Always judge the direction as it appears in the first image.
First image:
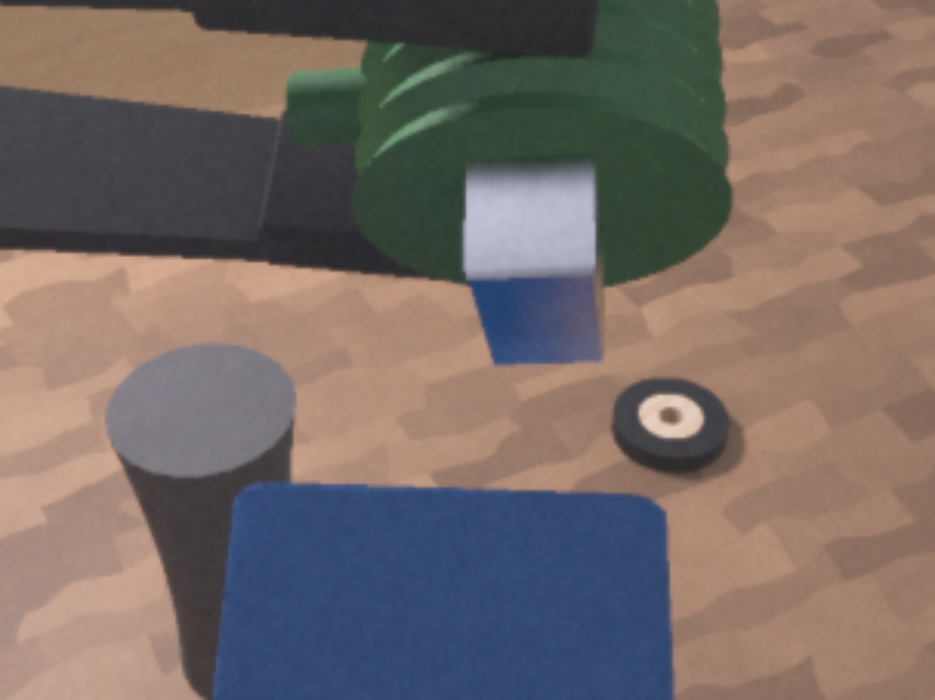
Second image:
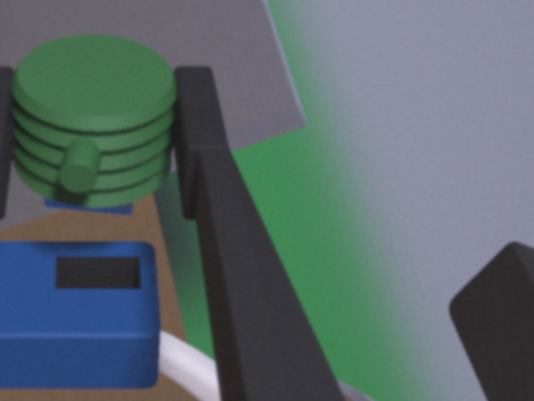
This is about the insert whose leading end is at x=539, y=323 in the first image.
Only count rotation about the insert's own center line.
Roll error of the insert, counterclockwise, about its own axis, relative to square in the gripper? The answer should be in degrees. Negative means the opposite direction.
7.4
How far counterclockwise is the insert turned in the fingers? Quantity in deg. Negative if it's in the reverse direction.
7.4
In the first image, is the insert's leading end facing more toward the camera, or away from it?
toward
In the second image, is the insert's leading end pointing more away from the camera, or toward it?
away
